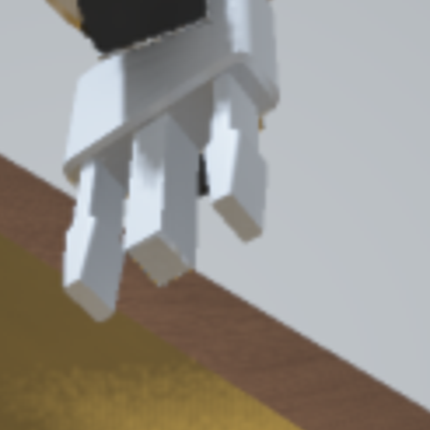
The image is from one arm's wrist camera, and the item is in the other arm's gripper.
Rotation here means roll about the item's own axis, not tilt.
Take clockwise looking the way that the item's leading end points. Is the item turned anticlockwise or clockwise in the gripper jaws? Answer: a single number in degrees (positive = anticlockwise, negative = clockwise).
-18
